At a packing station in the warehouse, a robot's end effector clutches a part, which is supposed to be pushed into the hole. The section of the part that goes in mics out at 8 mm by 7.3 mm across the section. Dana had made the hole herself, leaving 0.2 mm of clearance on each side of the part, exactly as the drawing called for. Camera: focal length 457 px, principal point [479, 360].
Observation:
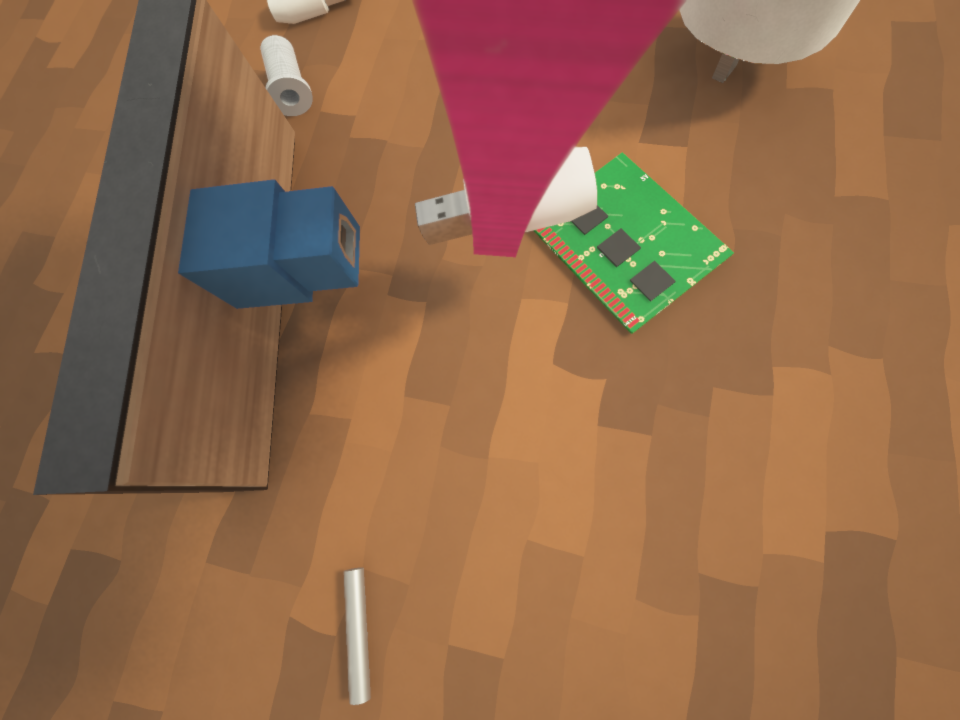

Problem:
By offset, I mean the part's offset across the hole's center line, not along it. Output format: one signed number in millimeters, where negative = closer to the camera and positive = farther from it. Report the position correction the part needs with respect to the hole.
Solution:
1.7
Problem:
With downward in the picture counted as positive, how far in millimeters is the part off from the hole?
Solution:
-1.9 mm
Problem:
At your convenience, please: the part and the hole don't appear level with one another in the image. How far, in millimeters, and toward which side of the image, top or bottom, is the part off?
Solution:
Toward the top, 1.9 mm
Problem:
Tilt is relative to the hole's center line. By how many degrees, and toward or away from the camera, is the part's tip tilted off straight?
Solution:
1.6 degrees, away from the camera.
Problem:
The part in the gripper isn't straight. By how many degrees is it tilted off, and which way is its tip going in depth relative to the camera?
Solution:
1.6°, tip away from the camera
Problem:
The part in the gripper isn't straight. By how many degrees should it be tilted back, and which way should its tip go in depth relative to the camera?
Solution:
1.6°, tip toward the camera
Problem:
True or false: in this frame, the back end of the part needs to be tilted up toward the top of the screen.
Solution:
False
